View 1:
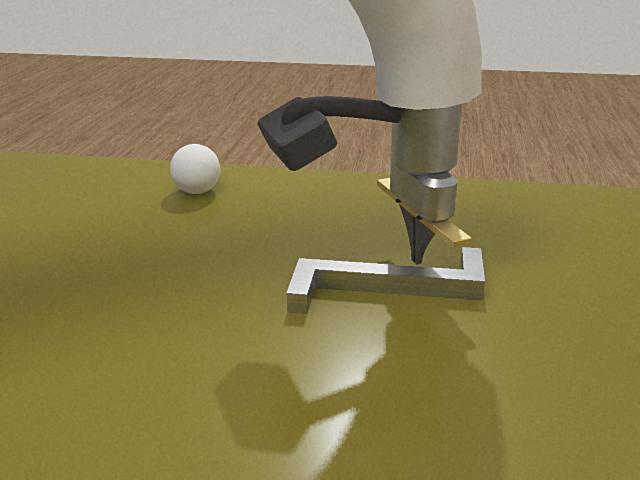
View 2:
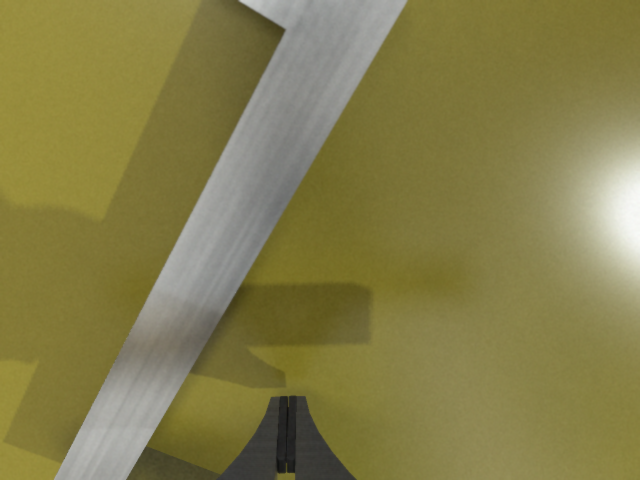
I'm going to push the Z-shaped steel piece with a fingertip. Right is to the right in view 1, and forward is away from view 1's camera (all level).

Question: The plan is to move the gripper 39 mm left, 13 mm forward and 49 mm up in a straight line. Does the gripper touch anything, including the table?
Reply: No
